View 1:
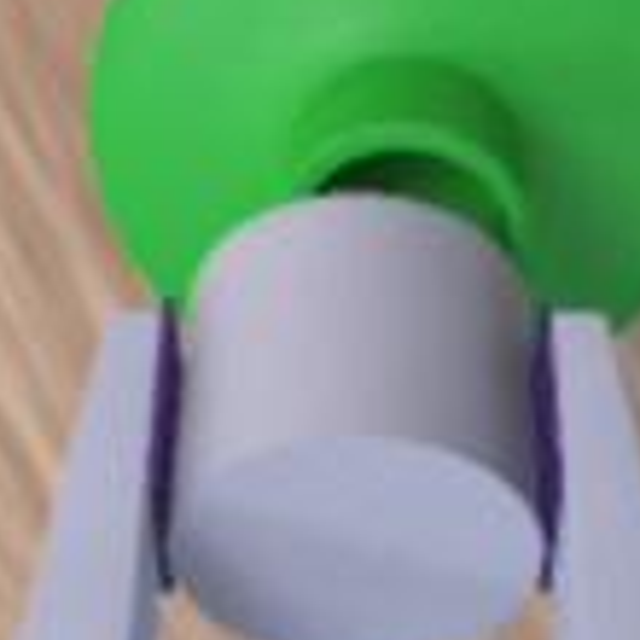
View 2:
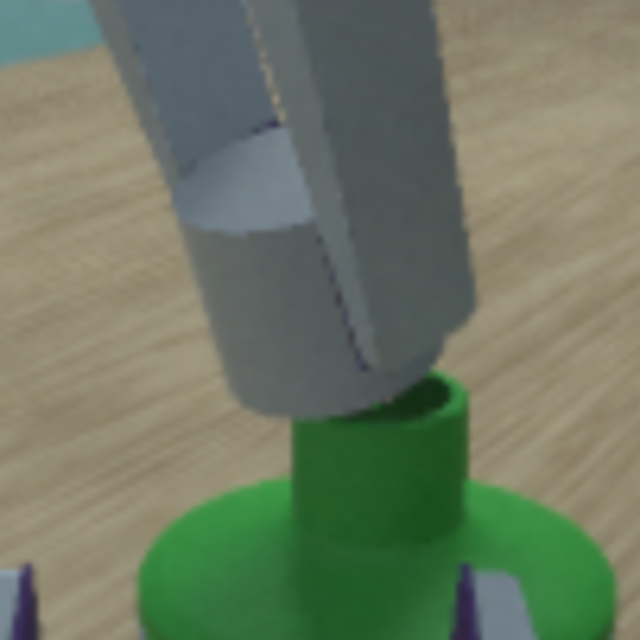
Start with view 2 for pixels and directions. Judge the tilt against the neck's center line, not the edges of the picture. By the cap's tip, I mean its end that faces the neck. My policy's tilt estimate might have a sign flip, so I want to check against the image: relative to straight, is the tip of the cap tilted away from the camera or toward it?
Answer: The tip is tilted away from the camera.

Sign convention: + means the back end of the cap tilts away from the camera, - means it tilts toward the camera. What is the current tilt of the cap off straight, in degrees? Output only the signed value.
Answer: -11

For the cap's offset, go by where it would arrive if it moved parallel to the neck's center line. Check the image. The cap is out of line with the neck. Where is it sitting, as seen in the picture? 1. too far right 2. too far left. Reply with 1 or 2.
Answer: 2

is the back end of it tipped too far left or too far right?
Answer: left
